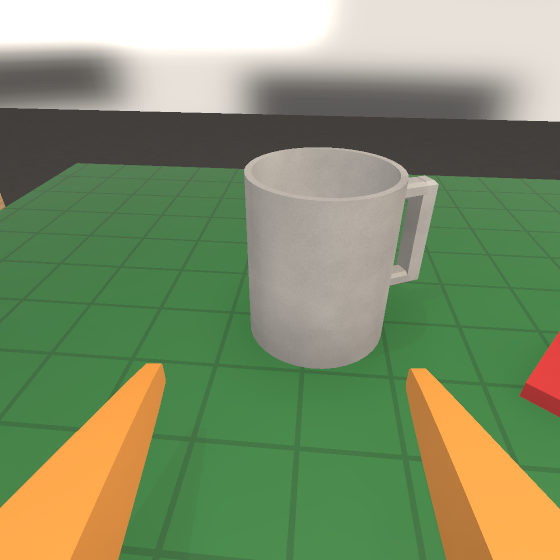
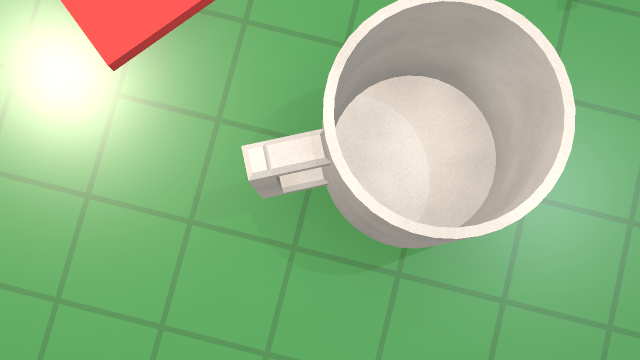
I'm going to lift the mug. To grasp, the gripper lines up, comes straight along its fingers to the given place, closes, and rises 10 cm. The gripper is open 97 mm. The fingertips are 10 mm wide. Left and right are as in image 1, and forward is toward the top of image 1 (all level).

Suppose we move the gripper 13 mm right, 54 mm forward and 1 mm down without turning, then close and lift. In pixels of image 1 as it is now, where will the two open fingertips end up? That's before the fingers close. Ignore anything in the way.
(215, 296) and (405, 299)

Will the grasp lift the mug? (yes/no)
no
